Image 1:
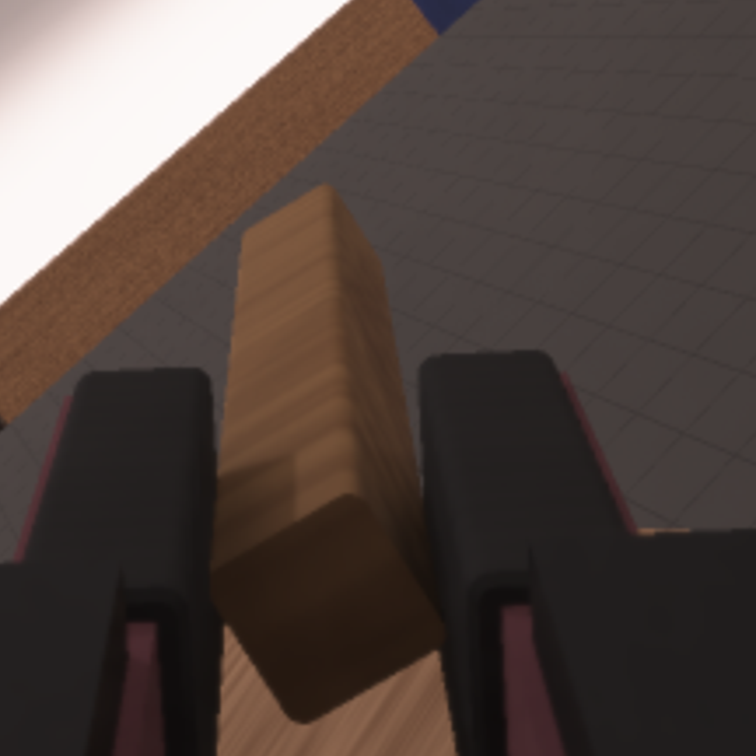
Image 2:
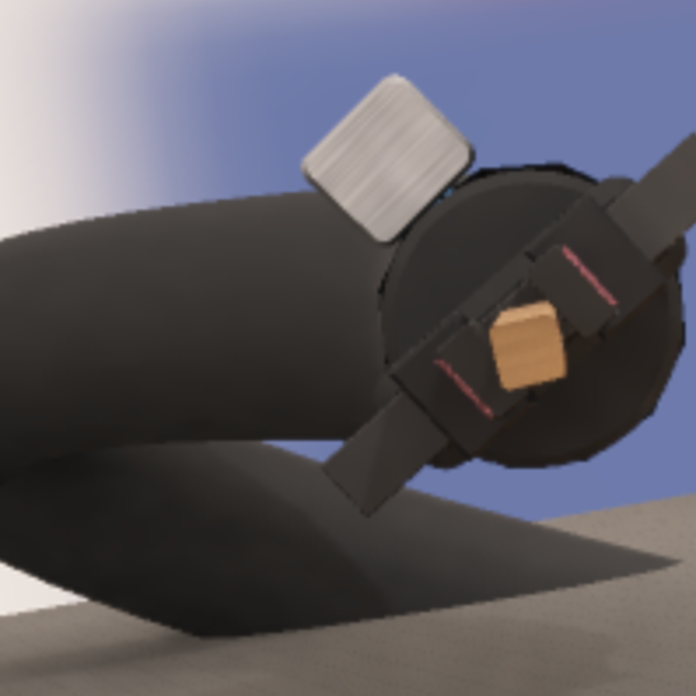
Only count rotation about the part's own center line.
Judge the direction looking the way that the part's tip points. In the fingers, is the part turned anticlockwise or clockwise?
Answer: Anticlockwise
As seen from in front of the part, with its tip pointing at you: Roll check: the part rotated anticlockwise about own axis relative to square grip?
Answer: No
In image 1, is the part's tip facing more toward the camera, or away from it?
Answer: Away
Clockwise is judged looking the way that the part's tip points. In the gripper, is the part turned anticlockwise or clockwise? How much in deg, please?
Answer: 29° anticlockwise
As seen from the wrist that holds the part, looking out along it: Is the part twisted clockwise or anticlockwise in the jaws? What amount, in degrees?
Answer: 29° anticlockwise
